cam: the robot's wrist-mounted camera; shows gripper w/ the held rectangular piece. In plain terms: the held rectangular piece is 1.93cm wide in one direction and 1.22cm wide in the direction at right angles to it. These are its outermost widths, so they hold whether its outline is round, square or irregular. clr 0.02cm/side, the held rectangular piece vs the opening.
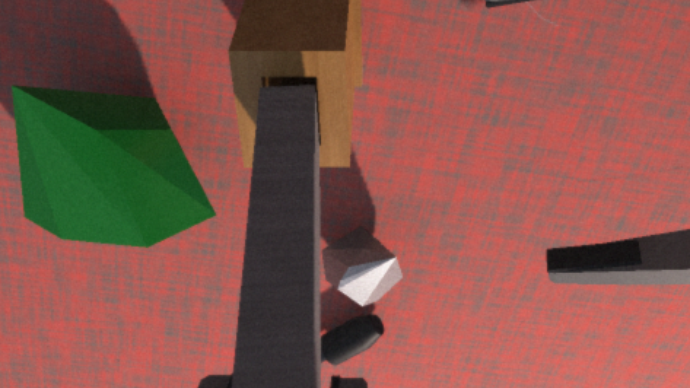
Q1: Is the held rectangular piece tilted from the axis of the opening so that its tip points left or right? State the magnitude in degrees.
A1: 4.6° left

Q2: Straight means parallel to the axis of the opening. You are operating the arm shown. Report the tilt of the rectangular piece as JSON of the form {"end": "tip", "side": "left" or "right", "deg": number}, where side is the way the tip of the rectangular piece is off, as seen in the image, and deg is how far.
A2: {"end": "tip", "side": "left", "deg": 4.6}

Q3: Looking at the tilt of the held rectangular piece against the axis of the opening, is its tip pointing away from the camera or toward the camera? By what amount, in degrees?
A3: 3.0° toward

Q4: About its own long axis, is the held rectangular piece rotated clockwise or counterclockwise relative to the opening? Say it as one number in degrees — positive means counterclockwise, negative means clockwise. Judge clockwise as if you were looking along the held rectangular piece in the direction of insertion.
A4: 0.0

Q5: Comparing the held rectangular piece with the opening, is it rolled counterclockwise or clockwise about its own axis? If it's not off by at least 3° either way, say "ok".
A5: ok

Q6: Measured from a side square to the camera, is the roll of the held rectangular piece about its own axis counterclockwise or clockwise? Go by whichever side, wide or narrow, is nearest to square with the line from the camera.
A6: counterclockwise

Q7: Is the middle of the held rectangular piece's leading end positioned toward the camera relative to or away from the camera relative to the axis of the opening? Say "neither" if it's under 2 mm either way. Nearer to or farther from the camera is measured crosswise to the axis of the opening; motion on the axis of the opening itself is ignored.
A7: neither
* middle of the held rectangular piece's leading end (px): (290, 119)
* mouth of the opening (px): (292, 112)
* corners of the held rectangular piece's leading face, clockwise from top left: (259, 87), (314, 85), (319, 150), (267, 152)
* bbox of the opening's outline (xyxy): [261, 76, 321, 145]
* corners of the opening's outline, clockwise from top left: (261, 76), (316, 76), (321, 145), (268, 145)
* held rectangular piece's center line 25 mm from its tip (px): (287, 196)
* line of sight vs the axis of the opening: 35.1°
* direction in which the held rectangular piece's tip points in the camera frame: [-0.10, -0.62, 0.78]
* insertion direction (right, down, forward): [-0.04, -0.56, 0.82]
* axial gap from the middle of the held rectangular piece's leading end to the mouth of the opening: 3 mm
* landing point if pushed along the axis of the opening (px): (292, 111)
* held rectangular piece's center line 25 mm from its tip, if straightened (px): (278, 190)
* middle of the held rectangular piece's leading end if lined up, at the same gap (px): (290, 119)
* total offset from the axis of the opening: 0 mm
